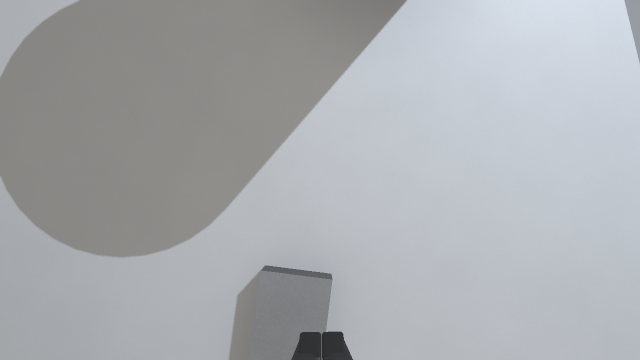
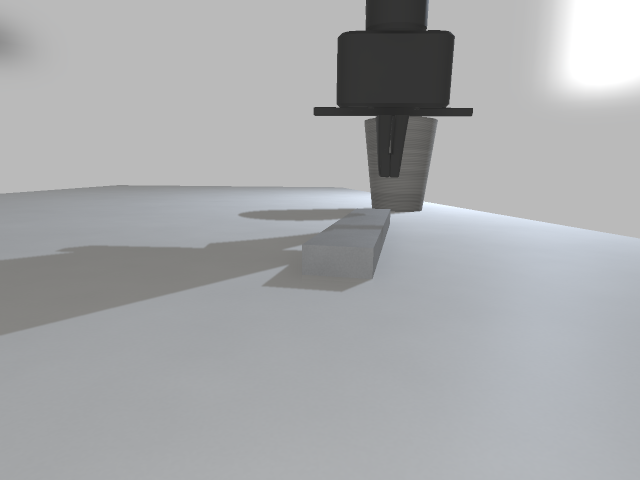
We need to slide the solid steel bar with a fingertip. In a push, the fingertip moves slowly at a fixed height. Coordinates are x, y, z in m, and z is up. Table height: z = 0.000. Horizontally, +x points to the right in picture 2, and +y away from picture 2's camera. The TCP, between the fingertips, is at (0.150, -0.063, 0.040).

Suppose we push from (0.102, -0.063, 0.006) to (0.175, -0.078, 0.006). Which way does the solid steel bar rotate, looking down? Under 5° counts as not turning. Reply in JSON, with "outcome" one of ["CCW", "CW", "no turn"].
{"outcome": "CW"}
